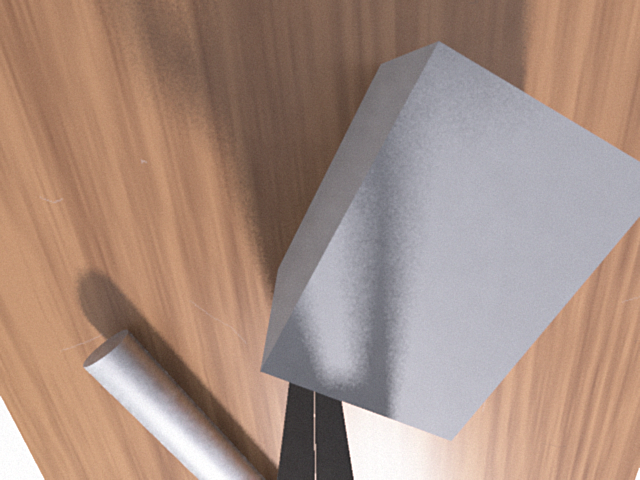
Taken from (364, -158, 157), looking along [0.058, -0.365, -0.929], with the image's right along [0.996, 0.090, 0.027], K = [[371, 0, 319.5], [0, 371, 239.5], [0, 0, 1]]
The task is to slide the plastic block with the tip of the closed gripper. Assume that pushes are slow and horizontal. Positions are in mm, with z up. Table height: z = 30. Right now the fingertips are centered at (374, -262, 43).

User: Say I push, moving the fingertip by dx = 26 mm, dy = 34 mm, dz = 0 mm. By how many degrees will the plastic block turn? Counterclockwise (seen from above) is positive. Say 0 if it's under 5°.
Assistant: 18

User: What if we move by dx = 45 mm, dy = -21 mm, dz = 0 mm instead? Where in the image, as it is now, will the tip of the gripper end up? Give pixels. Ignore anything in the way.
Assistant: (416, 426)

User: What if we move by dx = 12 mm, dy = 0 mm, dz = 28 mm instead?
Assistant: (352, 447)
